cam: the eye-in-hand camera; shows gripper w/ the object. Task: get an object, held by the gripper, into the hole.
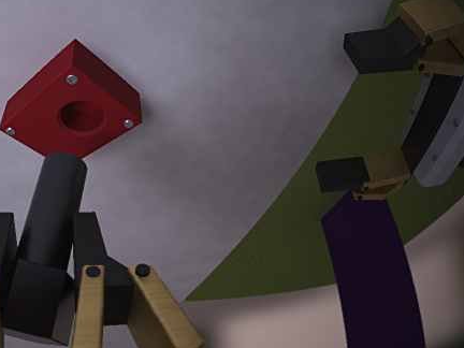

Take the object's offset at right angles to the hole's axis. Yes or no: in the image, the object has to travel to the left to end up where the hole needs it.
No
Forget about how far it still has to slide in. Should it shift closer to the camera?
No
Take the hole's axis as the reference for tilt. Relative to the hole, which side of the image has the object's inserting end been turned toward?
Right
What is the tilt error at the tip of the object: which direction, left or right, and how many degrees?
Right, 6.4°
